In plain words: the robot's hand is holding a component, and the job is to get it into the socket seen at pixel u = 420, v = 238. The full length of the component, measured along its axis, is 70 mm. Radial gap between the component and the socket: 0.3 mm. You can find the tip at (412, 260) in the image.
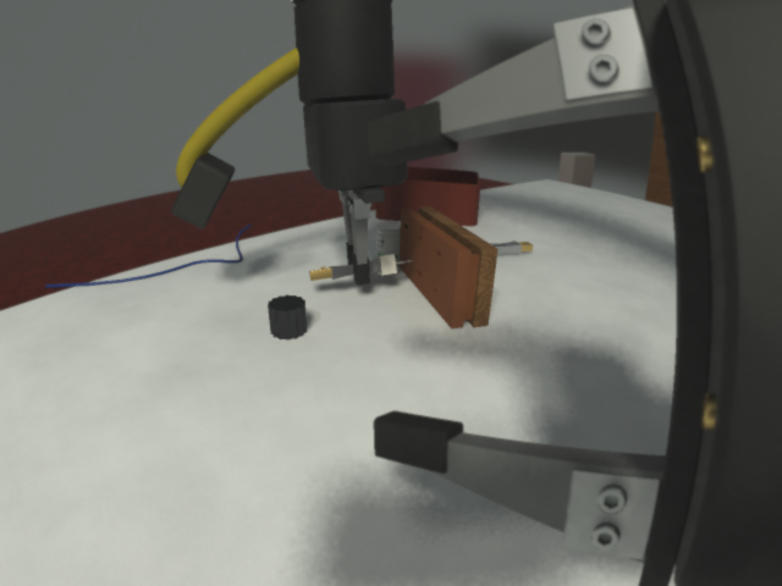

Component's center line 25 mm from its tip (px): (376, 265)
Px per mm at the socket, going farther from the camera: 0.5
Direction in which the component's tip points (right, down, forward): [0.96, -0.16, 0.23]
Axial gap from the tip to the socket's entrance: 3.3 mm
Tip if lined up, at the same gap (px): (416, 238)
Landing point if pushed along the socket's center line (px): (417, 260)
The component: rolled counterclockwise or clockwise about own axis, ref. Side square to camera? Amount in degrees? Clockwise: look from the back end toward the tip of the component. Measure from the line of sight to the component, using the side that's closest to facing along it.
Can't tell exactly from this view: probably between 14.0° clockwise and 60.0° counterclockwise. A closer look or another angle would help.
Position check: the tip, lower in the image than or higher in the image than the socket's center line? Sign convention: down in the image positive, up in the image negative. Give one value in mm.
14.5
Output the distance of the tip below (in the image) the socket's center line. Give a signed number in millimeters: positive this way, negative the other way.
14.5
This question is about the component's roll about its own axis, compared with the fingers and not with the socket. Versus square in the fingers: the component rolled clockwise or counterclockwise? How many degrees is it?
Unclear from this view: somewhere between 11.0° clockwise and 63.0° counterclockwise. I'd look again from closer, or from another side.
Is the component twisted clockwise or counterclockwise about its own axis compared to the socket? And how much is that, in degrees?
Can't tell exactly from this view: probably between 42.0° clockwise and 32.0° counterclockwise. I'd look again from closer, or from another side.
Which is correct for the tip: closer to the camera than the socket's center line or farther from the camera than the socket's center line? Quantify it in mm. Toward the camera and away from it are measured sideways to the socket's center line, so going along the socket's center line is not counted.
Unclear from this view: probably between 9.0 mm farther and 19.0 mm farther. I'd look again from closer, or from another side.
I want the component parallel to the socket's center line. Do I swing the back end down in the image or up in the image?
Up
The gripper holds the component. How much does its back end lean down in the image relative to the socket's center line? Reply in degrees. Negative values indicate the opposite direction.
4.1
